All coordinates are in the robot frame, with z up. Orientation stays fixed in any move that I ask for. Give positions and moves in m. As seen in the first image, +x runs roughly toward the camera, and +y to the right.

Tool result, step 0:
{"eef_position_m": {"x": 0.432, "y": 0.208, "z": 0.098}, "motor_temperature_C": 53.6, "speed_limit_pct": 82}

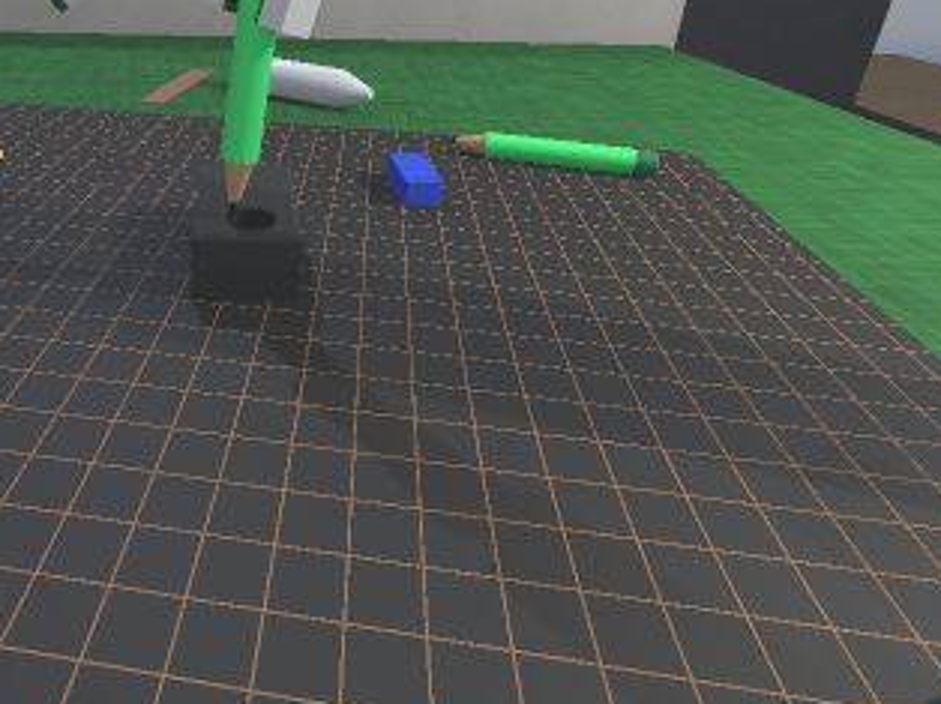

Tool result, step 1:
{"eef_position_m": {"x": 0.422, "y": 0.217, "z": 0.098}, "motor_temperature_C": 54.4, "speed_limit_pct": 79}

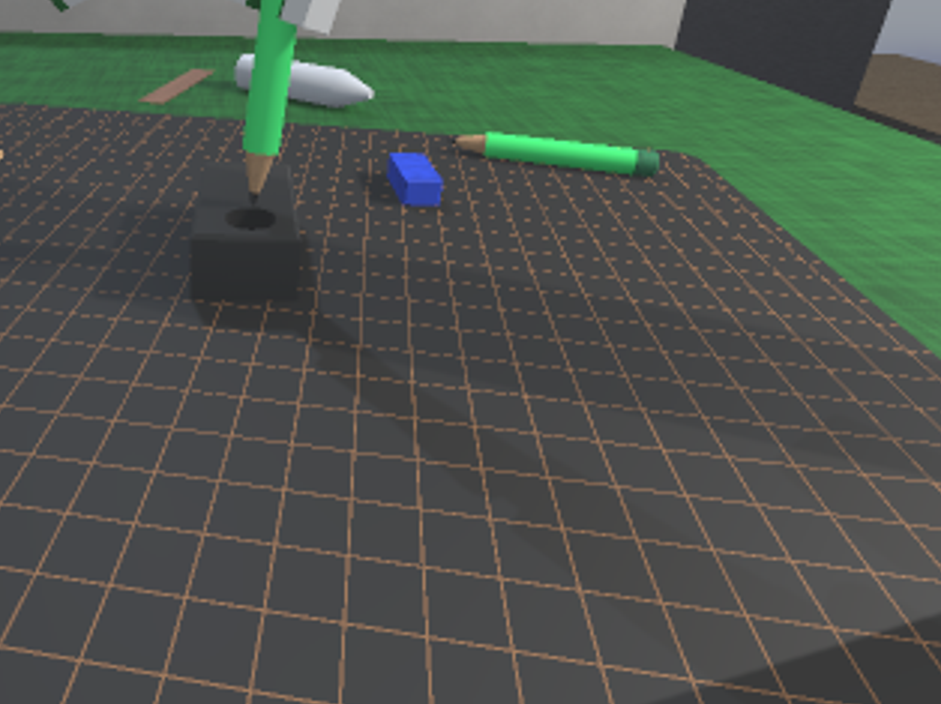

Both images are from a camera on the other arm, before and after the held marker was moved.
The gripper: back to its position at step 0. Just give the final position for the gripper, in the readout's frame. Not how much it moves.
{"x": 0.432, "y": 0.208, "z": 0.098}
